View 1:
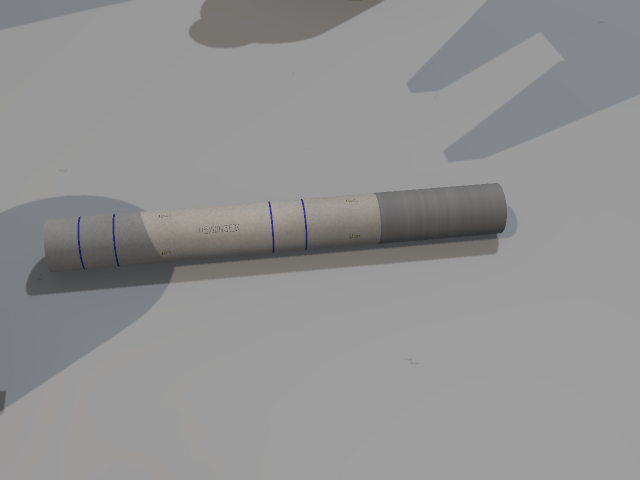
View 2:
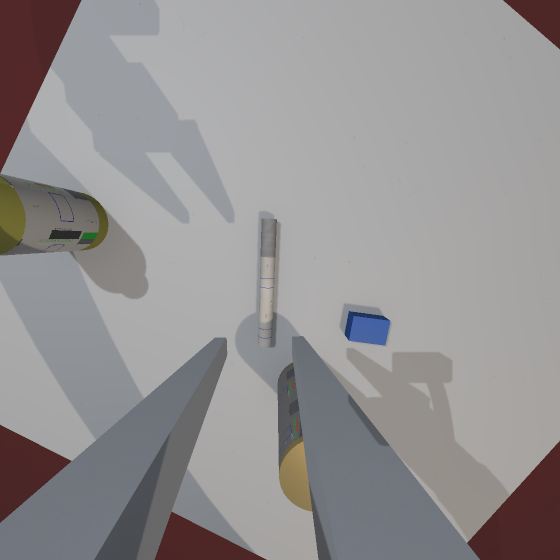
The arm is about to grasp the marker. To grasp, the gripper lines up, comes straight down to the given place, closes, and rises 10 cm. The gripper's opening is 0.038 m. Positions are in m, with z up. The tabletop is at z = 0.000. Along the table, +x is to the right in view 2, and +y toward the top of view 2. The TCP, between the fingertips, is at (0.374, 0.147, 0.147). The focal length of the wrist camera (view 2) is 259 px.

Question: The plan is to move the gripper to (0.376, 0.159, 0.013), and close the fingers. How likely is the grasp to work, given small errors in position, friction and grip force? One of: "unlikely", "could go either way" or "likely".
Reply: could go either way

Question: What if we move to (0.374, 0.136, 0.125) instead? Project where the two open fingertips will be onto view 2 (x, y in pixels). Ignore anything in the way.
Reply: (233, 348) and (289, 347)

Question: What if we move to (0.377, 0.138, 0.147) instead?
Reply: (232, 360) and (296, 359)
